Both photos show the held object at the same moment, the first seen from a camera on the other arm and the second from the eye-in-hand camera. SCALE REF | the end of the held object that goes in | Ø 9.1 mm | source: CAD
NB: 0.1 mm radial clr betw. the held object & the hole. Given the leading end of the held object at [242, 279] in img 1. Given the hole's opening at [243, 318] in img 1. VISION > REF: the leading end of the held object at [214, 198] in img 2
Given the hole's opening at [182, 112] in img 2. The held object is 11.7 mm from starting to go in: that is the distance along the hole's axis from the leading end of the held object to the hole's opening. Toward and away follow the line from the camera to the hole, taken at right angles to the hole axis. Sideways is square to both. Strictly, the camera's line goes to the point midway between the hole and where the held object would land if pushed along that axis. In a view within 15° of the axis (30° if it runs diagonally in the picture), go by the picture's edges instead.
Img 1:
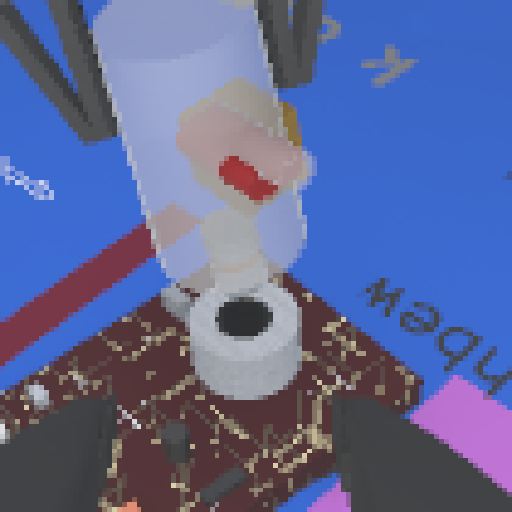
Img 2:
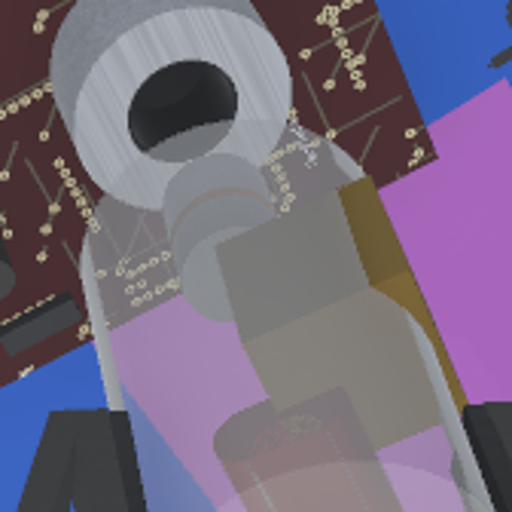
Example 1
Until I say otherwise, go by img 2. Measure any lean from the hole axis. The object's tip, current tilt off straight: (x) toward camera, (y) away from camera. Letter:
y

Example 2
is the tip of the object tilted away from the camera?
yes

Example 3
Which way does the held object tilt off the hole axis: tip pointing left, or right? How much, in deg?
6° right

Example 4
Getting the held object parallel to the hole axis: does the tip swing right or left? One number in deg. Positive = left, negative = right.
6

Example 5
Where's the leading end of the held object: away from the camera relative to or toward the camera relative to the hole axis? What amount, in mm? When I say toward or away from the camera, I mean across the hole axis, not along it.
1.8 mm away
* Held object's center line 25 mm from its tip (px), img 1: [212, 167]
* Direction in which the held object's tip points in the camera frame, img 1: [0.19, 0.61, 0.77]
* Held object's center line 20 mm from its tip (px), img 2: [250, 324]
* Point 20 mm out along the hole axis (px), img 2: [243, 226]
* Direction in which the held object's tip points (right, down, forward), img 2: [0.00, -0.63, 0.78]
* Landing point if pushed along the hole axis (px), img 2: [180, 133]
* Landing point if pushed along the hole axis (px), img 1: [246, 326]
